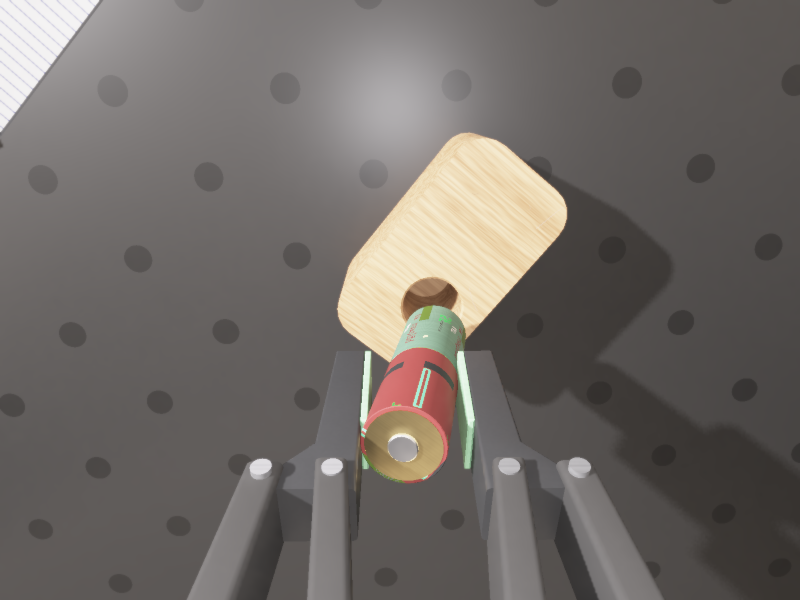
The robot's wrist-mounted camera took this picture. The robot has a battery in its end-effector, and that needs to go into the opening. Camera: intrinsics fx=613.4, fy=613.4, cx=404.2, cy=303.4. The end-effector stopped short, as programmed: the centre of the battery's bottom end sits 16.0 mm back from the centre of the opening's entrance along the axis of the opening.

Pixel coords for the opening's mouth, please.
(432, 307)

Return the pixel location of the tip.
(435, 334)

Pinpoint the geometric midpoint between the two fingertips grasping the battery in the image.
(414, 374)

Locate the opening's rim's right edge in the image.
(461, 301)

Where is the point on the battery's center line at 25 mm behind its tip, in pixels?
(426, 365)

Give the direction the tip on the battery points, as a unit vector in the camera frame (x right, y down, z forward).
[0.15, -0.33, 0.93]

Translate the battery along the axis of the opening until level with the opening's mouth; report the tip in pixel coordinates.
(432, 318)

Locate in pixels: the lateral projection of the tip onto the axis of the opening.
(434, 321)

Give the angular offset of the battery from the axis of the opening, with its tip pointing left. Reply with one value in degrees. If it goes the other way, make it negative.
-10

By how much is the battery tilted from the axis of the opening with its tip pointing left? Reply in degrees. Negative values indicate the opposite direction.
-10

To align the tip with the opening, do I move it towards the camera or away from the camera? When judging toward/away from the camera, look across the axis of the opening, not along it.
towards
